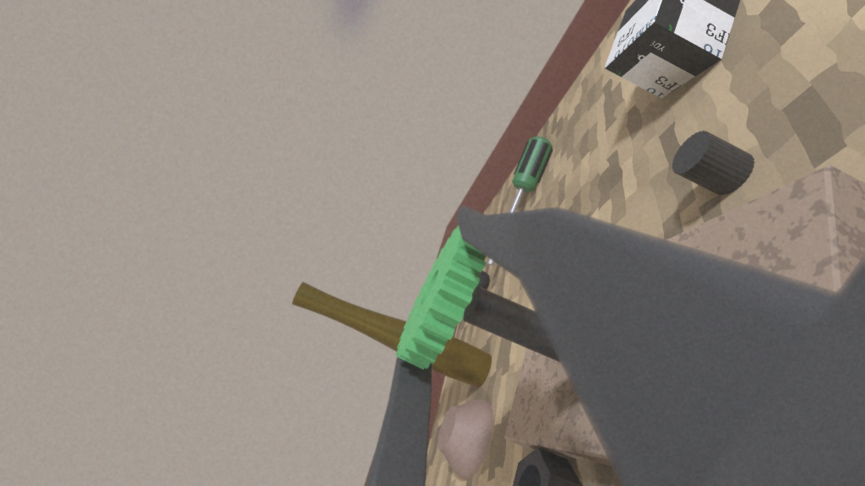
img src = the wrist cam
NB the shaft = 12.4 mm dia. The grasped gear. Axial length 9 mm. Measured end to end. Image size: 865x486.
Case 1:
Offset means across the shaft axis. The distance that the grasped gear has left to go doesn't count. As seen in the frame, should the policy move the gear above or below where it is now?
Above

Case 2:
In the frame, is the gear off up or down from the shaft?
down

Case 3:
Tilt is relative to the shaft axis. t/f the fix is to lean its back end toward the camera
true

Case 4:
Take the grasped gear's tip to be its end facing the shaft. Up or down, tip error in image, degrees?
Down 2.9°
